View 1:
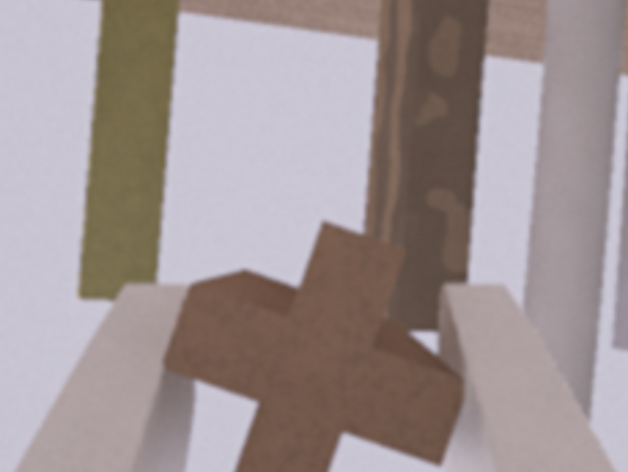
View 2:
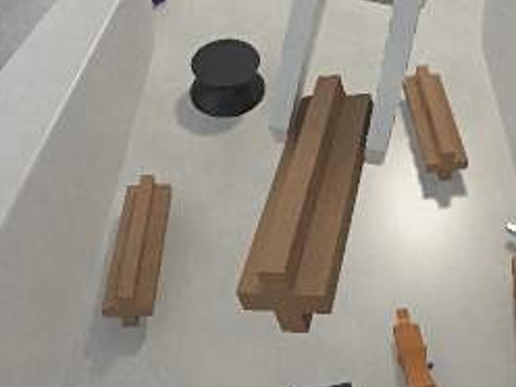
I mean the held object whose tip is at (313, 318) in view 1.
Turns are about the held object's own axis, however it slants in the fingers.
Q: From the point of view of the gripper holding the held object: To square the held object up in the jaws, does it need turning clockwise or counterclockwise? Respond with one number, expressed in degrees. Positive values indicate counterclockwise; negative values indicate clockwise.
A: 19
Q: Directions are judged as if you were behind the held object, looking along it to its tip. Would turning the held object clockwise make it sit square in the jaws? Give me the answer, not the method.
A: no
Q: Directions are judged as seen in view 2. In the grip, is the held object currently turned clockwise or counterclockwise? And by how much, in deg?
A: 19° counterclockwise
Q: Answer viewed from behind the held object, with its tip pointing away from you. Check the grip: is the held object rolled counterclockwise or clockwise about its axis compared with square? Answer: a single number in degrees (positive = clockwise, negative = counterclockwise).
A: 19
